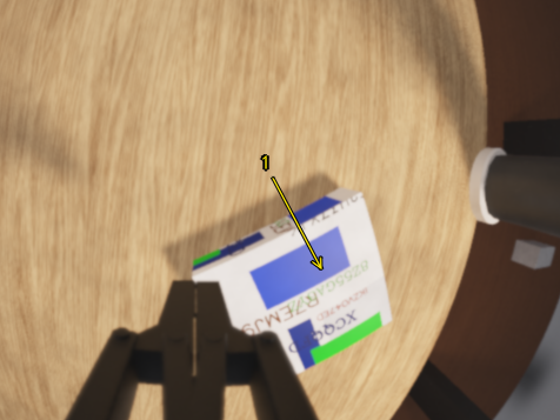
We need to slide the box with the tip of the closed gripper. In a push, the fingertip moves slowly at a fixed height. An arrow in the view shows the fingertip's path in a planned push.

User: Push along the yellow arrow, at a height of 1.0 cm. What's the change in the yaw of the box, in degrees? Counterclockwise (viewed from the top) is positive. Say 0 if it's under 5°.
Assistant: -23
